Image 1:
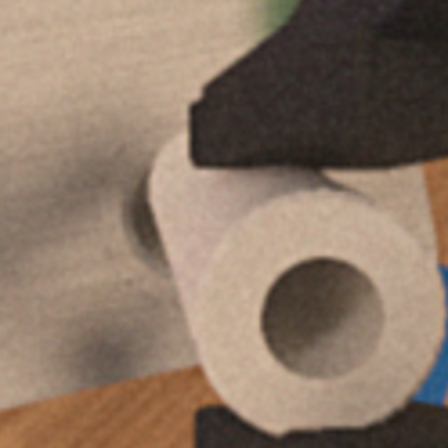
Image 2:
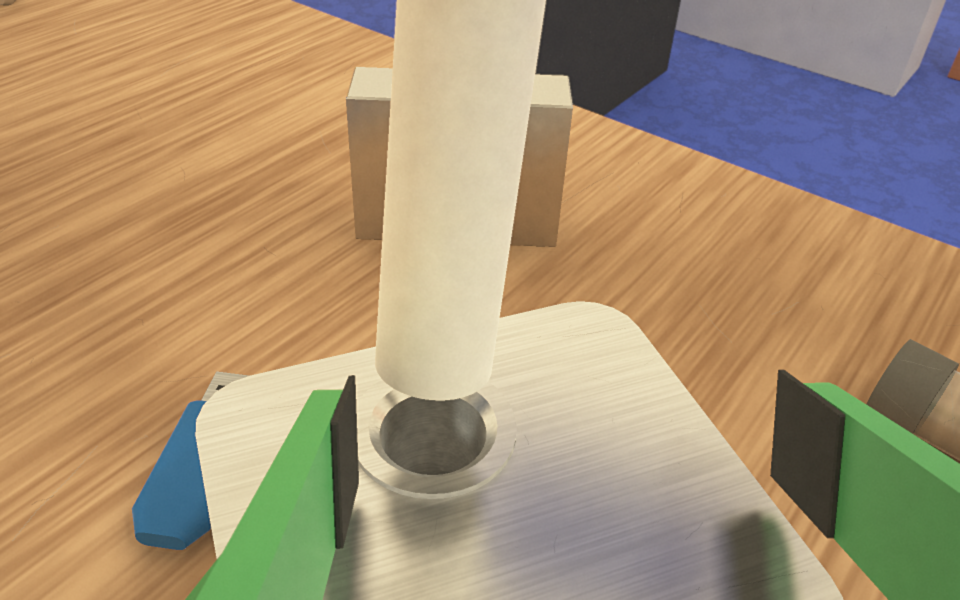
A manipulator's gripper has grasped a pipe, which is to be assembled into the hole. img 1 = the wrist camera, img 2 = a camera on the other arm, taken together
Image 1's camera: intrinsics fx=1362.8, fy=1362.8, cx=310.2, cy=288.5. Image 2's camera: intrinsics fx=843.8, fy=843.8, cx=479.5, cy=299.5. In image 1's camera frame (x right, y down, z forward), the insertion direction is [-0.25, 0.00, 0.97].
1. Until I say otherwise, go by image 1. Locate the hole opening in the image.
(192, 211)
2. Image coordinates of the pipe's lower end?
(214, 189)
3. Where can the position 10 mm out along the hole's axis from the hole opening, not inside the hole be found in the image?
(202, 208)
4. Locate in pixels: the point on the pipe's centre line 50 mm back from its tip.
(246, 227)
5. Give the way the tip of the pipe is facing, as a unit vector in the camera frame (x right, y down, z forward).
[-0.15, -0.17, 0.98]
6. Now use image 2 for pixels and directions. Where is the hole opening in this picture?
(433, 425)
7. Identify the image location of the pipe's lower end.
(433, 364)
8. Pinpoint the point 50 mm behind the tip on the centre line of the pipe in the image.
(462, 82)
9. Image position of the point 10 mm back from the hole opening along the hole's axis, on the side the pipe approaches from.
(433, 389)
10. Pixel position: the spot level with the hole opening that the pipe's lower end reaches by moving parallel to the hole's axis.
(433, 435)
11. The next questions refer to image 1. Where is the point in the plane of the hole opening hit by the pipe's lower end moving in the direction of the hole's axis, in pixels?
(194, 196)
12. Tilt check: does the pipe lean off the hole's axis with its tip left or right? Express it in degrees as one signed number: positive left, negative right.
-6
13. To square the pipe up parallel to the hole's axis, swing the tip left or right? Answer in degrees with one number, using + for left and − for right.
6
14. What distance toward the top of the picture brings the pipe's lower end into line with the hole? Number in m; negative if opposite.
-0.0026
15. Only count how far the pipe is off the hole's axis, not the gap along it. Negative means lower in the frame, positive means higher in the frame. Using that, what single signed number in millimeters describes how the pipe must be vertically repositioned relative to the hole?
-2.6 mm
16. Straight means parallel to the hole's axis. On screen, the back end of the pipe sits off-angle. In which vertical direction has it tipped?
Down
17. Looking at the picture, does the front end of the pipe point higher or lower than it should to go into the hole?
higher
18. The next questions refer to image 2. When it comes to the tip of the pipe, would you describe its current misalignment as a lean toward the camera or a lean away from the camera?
Toward
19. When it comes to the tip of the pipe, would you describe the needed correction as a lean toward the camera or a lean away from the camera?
Away
